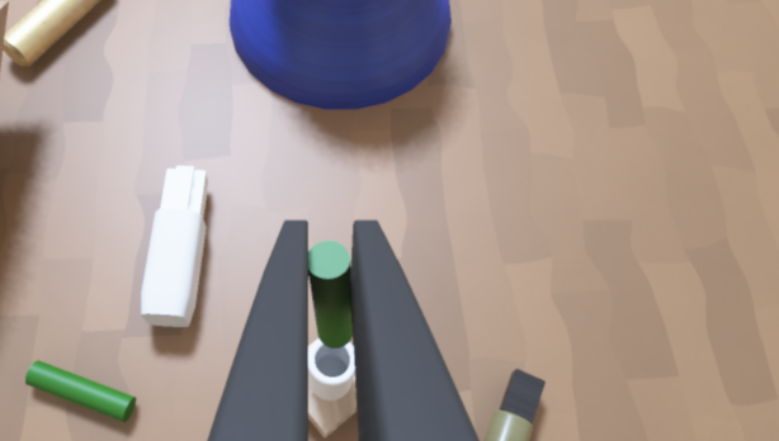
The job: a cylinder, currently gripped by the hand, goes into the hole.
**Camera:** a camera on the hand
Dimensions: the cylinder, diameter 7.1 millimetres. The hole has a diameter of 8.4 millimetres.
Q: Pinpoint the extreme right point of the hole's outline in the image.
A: (350, 359)

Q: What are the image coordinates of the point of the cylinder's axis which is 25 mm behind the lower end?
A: (329, 272)

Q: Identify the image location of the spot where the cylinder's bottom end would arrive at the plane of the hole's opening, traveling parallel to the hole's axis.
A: (331, 360)

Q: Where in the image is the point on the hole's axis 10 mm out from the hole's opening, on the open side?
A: (333, 349)

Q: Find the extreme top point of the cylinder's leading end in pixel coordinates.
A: (335, 315)

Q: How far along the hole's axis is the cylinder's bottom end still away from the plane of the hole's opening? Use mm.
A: Hard to tell from nearly end-on: roughly 13 to 30 mm. A side view would help.

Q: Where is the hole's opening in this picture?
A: (332, 359)

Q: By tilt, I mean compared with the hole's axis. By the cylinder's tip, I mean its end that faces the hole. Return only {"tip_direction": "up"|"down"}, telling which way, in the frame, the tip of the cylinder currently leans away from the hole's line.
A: {"tip_direction": "down"}

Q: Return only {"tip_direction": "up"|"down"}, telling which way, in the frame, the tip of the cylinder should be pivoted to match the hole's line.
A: {"tip_direction": "up"}

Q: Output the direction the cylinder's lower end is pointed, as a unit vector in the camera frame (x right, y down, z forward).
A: [0.09, 0.54, 0.84]

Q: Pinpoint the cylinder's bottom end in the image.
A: (335, 331)

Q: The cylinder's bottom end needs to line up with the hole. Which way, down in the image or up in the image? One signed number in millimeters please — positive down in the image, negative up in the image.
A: -0.2

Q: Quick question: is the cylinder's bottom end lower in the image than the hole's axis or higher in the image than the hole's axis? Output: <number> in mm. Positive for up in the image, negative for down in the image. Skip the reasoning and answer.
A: -0.2

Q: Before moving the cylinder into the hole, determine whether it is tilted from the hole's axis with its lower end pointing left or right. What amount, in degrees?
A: Right, 4°
